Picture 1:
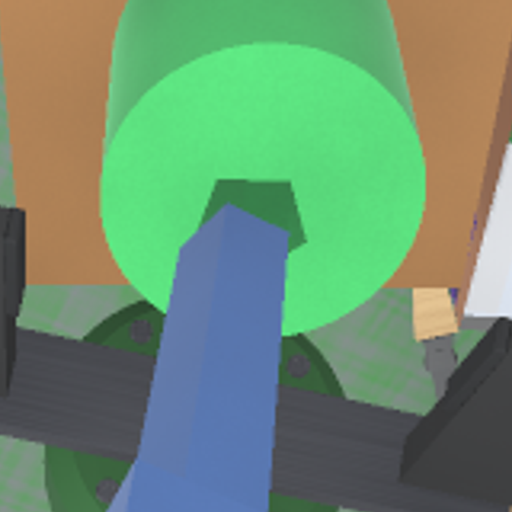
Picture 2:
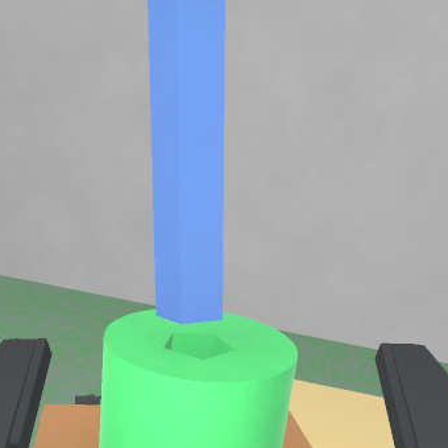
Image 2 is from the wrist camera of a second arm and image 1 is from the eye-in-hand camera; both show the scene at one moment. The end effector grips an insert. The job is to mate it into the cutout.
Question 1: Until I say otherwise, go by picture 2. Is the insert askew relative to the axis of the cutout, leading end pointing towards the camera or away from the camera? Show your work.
If it were straight, the insert would be seen about 71° from end-on
It's seen about 75° from end-on
Its rear end leans 75 - 71 = 4° away from the camera, so its leading end points towards the camera
=> towards
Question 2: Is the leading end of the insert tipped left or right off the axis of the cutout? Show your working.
Leading end at (191, 314)
50 mm back along its center line: (190, 91)
If it were straight, that would be at (214, 91)
The difference has a component of 24.4 px left
At about 4.67 px/mm, that's 24.4 / 4.67 = 5.2 mm
Its rear end leans asin(5.2 / 50) = 6° that way, so its leading end points right
=> right
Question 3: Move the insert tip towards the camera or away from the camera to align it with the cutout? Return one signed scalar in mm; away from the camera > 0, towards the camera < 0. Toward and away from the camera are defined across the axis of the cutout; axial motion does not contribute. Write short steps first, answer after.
Picture 2: leading end at (191, 314), cutout at (197, 344)
Picture 1: leading end at (236, 257), cutout at (250, 225)
Let g be the gap along the axis, d the offset away from picture 2's camera, and s the offset to the right in picture 2
s ≈ -2.2 mm
In picture 2 it looks 6.9 mm out along the axis: 0.93 g + 0.37 d = 6.9
In picture 1 it looks 4.4 mm out along the axis: 0.53 g - 0.82 d + 0.23 s = 4.4
Solving: g = 7.8 mm, d = -0.9 mm
=> +0.9
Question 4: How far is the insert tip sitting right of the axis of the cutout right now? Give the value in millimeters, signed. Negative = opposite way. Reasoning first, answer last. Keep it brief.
Leading end at (191, 314), cutout at (197, 344)
Gap along the axis ≈ 7.9 mm
Pushed straight in, it lands at (188, 344)
Its miss has a component of 8.8 px left
Scale that way ≈ 4.04 px/mm
Offset = 8.8 / 4.04 = 2.2 mm
=> -2.2
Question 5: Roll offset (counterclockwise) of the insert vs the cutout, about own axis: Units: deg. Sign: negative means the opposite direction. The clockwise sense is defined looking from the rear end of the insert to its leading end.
-24
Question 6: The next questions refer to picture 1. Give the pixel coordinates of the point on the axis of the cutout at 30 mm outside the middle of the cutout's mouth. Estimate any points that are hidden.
(257, 344)
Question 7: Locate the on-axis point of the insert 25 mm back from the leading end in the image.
(224, 345)
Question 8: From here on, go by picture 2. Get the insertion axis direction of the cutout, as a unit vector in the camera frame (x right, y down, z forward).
[-0.10, 0.93, 0.34]
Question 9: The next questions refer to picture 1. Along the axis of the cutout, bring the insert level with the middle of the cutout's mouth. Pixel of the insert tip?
(235, 228)
